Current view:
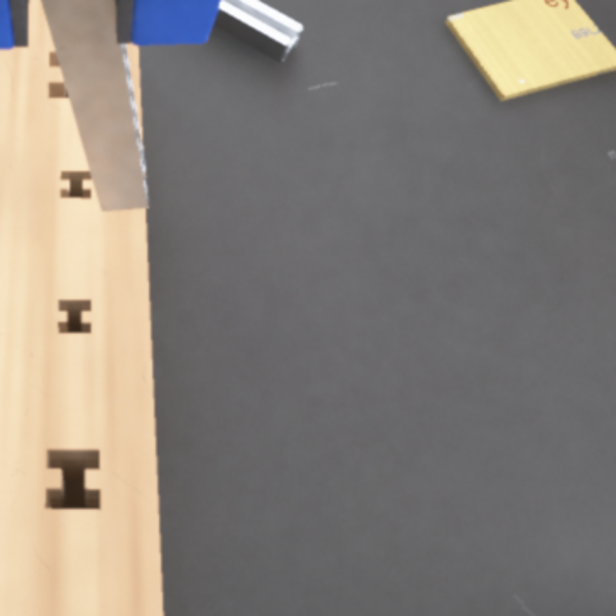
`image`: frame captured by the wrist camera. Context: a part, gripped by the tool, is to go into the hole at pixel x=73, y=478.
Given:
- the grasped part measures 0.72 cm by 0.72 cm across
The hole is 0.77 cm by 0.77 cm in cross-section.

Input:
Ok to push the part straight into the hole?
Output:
Not yet. Swing the part's top 7.0° right and 2.6° away from the camera, pivoting on its tip. Twist it 2.0° clockwise, as seen from its top. Shift the part 0.64 cm left and 3.90 cm toward the camera. Then push it straight in.
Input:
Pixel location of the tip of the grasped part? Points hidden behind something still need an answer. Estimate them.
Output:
(123, 189)
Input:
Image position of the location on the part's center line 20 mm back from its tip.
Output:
(110, 128)
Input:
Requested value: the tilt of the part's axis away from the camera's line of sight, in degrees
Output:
24.9
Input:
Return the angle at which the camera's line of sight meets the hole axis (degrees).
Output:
8.8
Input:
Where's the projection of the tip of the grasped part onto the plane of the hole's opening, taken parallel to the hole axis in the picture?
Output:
(121, 225)
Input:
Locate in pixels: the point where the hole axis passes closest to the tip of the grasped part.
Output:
(71, 461)
